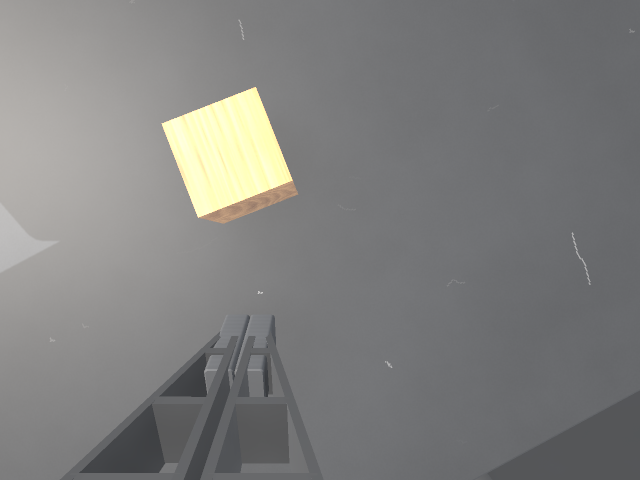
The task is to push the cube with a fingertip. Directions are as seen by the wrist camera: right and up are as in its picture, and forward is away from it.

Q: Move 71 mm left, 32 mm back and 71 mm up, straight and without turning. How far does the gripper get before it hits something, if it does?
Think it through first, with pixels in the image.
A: Path of the gripper's tip: [251, 331] to [19, 140]
Height above the table: 12 mm to 45 mm
Nothing is in the way.
Answer: All the way

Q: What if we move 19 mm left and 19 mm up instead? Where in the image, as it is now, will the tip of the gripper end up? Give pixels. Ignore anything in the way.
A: [205, 285]

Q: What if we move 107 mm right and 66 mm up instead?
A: [510, 171]

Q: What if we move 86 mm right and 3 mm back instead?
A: [460, 332]
